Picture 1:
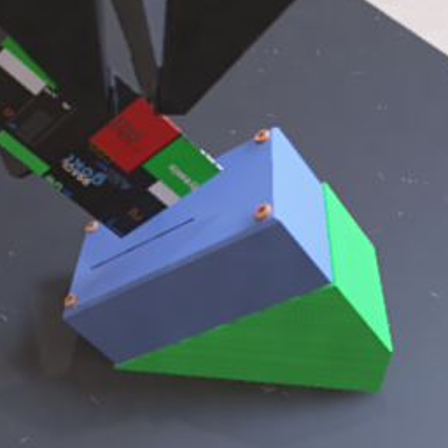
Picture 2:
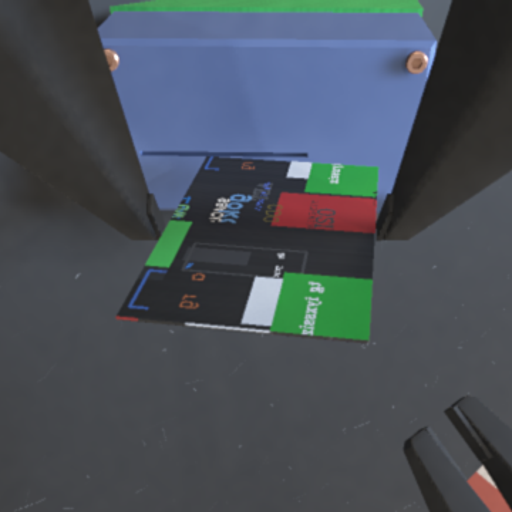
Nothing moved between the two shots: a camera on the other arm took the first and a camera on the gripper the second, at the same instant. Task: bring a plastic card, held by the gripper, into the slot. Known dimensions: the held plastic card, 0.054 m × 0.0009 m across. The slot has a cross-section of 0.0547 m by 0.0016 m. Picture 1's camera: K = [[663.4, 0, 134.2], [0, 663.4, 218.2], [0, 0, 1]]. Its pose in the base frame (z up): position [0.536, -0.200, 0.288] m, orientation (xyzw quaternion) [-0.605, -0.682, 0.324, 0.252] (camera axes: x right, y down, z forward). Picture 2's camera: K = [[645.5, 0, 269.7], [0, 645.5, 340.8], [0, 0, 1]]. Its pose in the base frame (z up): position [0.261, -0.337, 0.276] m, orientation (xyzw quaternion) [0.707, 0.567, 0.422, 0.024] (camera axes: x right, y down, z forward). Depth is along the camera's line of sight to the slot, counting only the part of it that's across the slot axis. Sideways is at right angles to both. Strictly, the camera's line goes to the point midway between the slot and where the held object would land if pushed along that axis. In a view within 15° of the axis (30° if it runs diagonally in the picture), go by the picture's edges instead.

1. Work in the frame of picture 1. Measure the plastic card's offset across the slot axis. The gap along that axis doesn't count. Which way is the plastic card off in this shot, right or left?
It's off to the right.
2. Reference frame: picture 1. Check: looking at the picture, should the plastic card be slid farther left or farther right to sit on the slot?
Farther left
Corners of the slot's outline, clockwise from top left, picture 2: [142, 151], [305, 152], [305, 157], [143, 155]
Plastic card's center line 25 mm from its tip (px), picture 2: [280, 198]
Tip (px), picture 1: [169, 206]
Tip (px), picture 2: [291, 162]
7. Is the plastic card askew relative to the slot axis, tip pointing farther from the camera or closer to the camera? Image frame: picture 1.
Closer
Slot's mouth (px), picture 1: [139, 245]
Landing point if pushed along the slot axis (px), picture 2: [291, 150]
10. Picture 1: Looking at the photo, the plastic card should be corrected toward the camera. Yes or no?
No
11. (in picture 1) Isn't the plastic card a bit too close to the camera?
Yes
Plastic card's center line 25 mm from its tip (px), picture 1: [122, 166]
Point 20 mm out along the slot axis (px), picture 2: [218, 180]
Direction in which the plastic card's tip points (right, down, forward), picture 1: [0.72, 0.58, 0.39]
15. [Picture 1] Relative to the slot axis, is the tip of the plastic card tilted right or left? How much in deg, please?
6° right
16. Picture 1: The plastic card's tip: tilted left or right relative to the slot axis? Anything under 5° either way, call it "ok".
Right
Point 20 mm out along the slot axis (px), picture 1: [107, 213]
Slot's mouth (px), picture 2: [224, 154]
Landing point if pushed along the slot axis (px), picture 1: [183, 221]
